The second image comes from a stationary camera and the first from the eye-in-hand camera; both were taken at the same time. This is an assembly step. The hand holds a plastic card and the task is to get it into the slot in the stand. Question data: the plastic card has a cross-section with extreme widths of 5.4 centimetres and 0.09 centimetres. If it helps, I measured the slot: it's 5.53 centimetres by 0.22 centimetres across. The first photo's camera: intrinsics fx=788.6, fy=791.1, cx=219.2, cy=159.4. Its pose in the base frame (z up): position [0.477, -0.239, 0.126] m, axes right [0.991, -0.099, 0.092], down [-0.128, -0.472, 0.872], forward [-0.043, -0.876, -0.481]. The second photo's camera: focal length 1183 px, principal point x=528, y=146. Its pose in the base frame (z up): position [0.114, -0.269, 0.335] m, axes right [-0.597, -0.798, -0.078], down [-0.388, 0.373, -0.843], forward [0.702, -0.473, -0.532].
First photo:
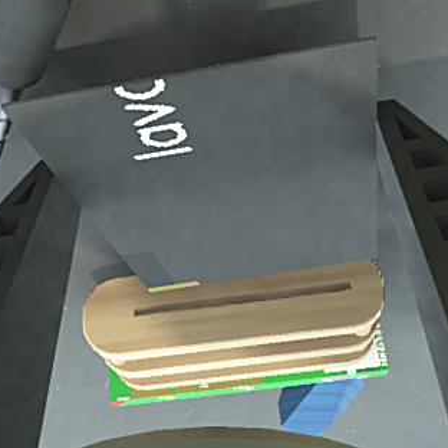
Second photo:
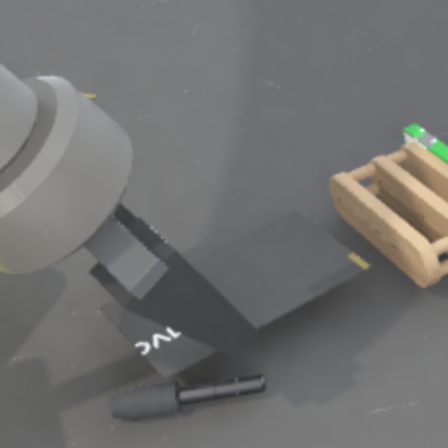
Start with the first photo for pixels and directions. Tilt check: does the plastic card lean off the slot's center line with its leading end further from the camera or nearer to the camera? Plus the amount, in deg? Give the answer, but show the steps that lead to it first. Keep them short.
Leading end at x=261, y=274
50 mm back along its center line: x=226, y=182
If it were straight, that would be at x=246, y=177
The difference has a component of 0.7 px nearer to the camera
At about 4.95 px/mm, that's 0.7 / 4.95 = 0.1 mm
Its tail end leans asin(0.1 / 50) = 0° that way
So: 0°
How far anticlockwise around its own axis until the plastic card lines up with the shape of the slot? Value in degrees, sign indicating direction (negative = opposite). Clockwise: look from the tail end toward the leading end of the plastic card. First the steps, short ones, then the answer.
Across its leading end, its midline runs from x=156, y=289 to x=370, y=257
Matched to the slot, that would run from x=156, y=289 to x=370, y=257
So it's rolled about 0°
So: 0
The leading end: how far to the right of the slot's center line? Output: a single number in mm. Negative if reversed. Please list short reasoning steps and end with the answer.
Leading end at x=261, y=274, slot at x=242, y=299
Gap along the axis ≈ 15.2 mm
Pushed straight in, it lands at x=264, y=294
Its miss has a component of 23.0 px to the right
Scale that way ≈ 3.96 px/mm
Offset = 23.0 / 3.96 = 5.8 mm
So: 5.8
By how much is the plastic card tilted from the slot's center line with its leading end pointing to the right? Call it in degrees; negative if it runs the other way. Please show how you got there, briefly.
Leading end at x=261, y=274
50 mm back along its center line: x=226, y=182
If it were straight, that would be at x=246, y=177
The difference has a component of 21.3 px to the left
At about 5.55 px/mm, that's 21.3 / 5.55 = 3.8 mm
Its tail end leans asin(3.8 / 50) = 4° that way, so its leading end points to the right
So: 4
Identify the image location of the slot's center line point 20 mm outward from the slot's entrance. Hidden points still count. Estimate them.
x=235, y=271
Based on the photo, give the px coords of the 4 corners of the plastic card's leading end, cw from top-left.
x=155, y=288, x=370, y=255, x=370, y=259, x=156, y=291
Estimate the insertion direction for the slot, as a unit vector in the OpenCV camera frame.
[0.10, 0.47, 0.88]
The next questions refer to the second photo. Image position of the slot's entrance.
x=372, y=227
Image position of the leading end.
x=332, y=237
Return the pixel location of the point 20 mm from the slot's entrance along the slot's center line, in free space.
x=328, y=248
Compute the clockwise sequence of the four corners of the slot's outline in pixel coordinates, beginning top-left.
x=338, y=197, x=408, y=256, x=409, y=261, x=339, y=201
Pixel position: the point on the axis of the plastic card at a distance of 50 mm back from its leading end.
x=220, y=295
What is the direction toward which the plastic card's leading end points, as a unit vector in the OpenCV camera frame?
[0.75, -0.39, 0.53]
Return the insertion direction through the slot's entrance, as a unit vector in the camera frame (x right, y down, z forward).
[0.80, -0.37, 0.47]
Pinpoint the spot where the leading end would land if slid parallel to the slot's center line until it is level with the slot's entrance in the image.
x=365, y=222
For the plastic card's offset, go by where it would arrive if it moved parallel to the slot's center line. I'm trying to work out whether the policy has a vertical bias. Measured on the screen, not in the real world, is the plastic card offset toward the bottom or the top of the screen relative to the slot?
Top
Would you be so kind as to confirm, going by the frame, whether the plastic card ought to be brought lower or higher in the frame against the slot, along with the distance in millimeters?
Lower, 3.2 mm
